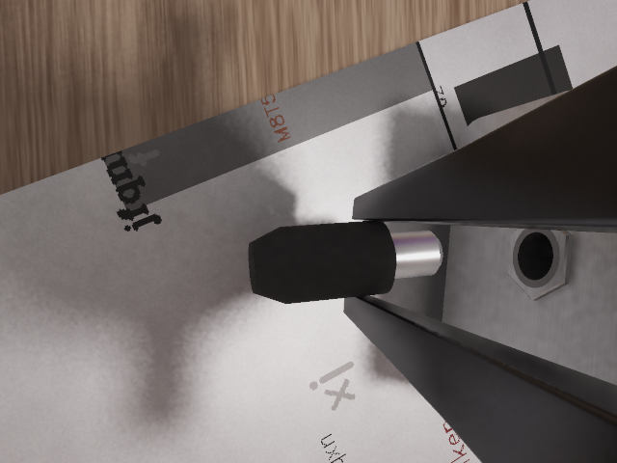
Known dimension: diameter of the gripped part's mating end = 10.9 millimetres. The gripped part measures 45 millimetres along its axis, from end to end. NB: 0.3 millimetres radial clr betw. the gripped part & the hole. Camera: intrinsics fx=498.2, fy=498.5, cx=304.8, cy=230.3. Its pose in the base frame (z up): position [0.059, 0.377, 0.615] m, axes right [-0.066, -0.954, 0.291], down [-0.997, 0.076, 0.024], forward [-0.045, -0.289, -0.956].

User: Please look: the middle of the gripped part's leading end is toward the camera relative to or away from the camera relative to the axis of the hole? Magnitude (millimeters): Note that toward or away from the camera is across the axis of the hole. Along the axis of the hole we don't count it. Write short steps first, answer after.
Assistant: Tip at (435, 252), hole at (534, 256)
Gap along the axis ≈ 21.6 mm
Pushed straight in, it lands at (509, 258)
Its miss has a component of 25.4 px away from the camera
Scale that way ≈ 2.88 px/mm
Offset = 25.4 / 2.88 = 8.8 mm
Answer: 8.8 mm away

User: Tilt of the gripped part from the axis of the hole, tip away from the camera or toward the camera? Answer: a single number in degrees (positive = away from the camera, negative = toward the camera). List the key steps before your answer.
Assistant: Tip at (435, 252)
30 mm back along its center line: (315, 262)
If it were straight, that would be at (318, 242)
The difference has a component of 3.0 px away from the camera
At about 1.41 px/mm, that's 3.0 / 1.41 = 2.1 mm
Its back end leans asin(2.1 / 30) = 4° that way, so its tip points toward the camera
Answer: -4

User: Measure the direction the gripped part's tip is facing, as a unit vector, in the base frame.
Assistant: [0.00, -1.00, 0.07]

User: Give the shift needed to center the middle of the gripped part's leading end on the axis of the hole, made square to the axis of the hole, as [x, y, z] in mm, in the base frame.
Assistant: [1.2, -0.2, 8.8]

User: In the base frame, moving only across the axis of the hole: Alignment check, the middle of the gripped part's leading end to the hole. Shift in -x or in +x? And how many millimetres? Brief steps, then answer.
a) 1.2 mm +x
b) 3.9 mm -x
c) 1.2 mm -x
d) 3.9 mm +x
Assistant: Move down in the image ≈ -1.1 mm, along [-0.99, 0.16, 0.01]
Move away from the camera ≈ -8.8 mm, along [-0.01, 0.00, -1.00]
x: -1.1 × -0.99 + -8.8 × -0.01 = 1.2 mm
Answer: a

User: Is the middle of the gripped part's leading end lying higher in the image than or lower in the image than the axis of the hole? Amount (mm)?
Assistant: 1.1 mm lower

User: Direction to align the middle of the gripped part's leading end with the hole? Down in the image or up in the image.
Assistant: Up

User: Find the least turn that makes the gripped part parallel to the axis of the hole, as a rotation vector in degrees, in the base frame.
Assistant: [4, -1, -9]

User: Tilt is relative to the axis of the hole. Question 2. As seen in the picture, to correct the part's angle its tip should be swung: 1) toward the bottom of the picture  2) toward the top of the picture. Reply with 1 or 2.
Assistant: 1

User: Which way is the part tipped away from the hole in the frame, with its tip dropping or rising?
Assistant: rising

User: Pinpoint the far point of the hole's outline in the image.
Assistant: (518, 254)

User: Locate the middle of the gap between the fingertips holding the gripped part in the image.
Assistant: (355, 255)

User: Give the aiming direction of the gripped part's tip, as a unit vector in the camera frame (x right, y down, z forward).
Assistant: [0.97, -0.07, 0.22]

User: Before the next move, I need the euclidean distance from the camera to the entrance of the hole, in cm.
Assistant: 13.1 cm

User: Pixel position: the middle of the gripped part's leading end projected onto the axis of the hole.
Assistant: (456, 249)
